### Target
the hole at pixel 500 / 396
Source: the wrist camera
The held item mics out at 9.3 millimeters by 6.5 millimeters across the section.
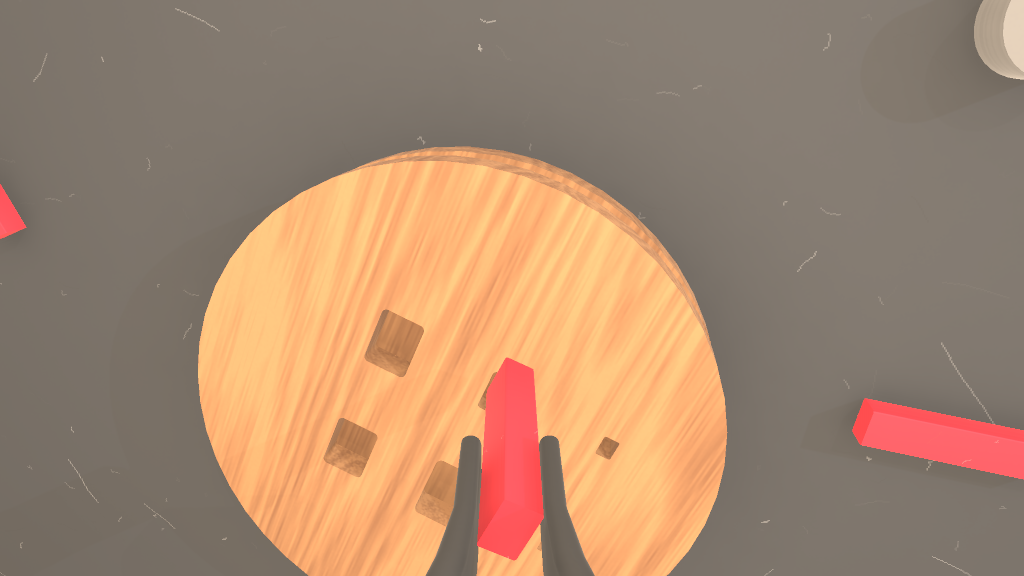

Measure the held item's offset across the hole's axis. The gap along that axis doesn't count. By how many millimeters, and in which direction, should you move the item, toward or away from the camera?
9.4 mm away from the camera

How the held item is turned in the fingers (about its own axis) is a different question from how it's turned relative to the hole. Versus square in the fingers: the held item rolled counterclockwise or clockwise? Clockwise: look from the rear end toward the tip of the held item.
clockwise

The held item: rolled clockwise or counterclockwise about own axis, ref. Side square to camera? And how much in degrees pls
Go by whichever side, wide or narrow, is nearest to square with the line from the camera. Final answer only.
clockwise, 27°

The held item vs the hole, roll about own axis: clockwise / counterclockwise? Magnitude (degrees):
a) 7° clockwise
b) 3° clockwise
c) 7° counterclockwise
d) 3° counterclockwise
b

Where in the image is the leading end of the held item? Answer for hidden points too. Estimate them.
x=510, y=380

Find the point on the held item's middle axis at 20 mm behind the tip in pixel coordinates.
x=510, y=436

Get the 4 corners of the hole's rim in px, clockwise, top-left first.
x=494, y=370, x=524, y=385, x=506, y=420, x=476, y=406

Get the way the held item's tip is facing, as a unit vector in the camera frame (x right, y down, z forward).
[0.00, -0.36, 0.93]

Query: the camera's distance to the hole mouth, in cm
14.9 cm

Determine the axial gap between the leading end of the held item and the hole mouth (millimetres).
8.7 mm

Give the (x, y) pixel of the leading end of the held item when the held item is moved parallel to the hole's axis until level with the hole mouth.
x=516, y=362

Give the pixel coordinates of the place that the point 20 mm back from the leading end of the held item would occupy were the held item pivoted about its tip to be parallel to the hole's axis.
x=490, y=432
